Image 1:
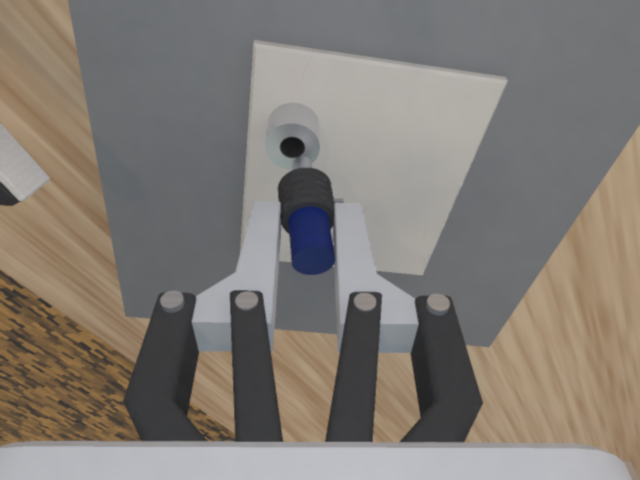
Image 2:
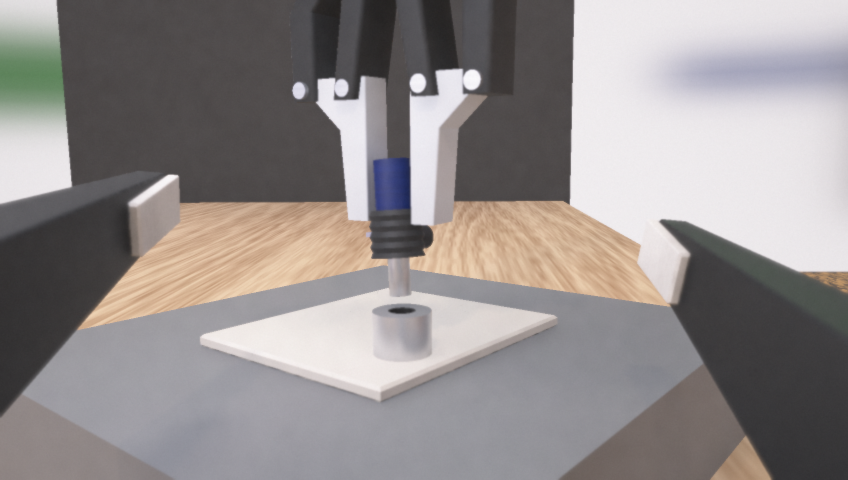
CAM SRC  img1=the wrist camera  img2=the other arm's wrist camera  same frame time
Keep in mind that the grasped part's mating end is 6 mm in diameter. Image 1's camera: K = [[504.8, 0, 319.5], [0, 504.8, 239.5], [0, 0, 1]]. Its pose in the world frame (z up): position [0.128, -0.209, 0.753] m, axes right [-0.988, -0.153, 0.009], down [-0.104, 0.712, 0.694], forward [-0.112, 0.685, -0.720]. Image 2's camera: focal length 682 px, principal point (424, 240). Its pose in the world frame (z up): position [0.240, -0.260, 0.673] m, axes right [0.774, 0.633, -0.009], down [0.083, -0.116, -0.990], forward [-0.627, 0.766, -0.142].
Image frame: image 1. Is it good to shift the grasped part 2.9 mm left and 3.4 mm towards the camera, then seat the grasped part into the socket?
No. Swing the grasped part's rear end 6° left and 3° towards the camera, pivoting on its tip. Then make that move, and slide it straight in.
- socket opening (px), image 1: (292, 147)
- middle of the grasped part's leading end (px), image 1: (301, 164)
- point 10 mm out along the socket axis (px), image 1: (291, 168)
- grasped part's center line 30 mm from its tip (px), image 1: (310, 240)
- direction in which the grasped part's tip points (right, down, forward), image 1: [-0.10, -0.73, 0.67]
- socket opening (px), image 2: (401, 310)
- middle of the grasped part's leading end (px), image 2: (400, 295)
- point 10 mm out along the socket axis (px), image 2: (401, 273)
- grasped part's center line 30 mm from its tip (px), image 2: (394, 185)
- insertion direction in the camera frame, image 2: [0.01, 0.99, 0.14]
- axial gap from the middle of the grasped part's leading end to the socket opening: 3.1 mm
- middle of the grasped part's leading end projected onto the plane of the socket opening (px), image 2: (400, 306)
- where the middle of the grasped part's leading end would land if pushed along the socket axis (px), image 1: (301, 157)
